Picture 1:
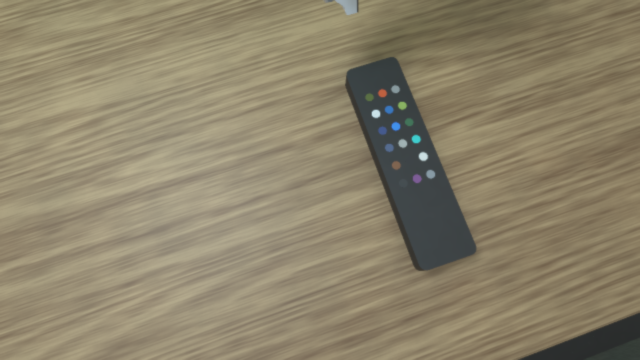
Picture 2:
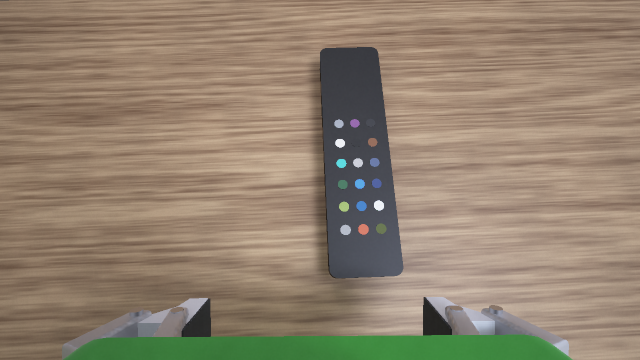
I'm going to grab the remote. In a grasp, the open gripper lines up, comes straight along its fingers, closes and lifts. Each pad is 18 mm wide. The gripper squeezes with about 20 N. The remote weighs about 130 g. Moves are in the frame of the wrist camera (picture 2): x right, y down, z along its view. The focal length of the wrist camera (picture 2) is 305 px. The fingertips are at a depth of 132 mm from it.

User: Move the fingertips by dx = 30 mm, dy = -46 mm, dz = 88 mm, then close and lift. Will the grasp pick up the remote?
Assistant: Yes.

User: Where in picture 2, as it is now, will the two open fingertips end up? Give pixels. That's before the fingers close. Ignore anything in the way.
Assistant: [296, 199] and [423, 199]

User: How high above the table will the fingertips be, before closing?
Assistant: 11 mm

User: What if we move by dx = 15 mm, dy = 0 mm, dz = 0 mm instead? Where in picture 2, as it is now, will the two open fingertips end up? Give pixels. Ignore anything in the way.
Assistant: [244, 319] and [456, 317]

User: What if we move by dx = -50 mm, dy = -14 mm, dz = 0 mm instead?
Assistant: [95, 286] and [308, 285]

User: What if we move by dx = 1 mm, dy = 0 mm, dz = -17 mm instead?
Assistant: [198, 340] and [442, 338]

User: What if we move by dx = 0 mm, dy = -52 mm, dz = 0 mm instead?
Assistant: [210, 199] and [422, 198]
